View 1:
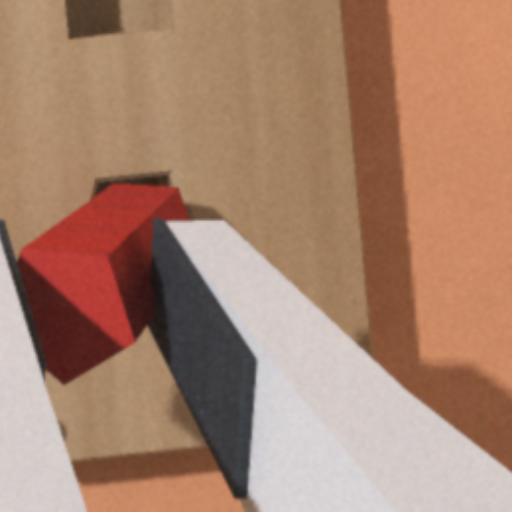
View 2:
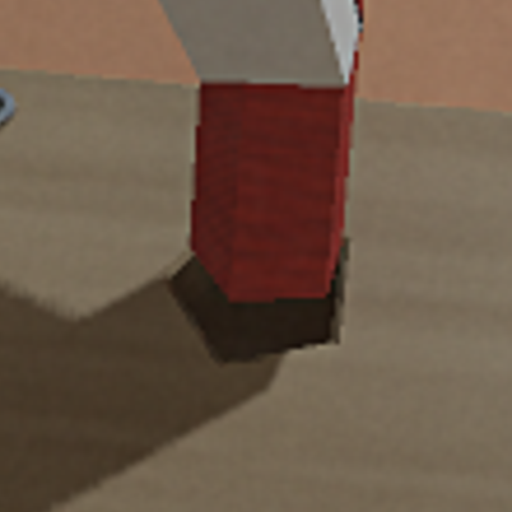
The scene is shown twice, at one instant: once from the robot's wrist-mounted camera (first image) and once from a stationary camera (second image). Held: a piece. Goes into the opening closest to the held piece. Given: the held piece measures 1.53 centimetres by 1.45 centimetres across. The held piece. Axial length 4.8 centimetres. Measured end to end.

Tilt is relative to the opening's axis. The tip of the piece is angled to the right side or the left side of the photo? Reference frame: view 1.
It is angled to the right side.

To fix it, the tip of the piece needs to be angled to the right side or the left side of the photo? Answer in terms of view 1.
It needs to be angled to the left side.

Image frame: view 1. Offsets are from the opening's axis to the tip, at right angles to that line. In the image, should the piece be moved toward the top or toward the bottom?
Bottom

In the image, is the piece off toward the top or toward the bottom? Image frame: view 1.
Top

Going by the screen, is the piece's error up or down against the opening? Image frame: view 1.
The error is up on the screen.

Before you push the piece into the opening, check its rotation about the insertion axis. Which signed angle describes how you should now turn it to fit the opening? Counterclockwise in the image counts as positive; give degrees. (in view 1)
+5°
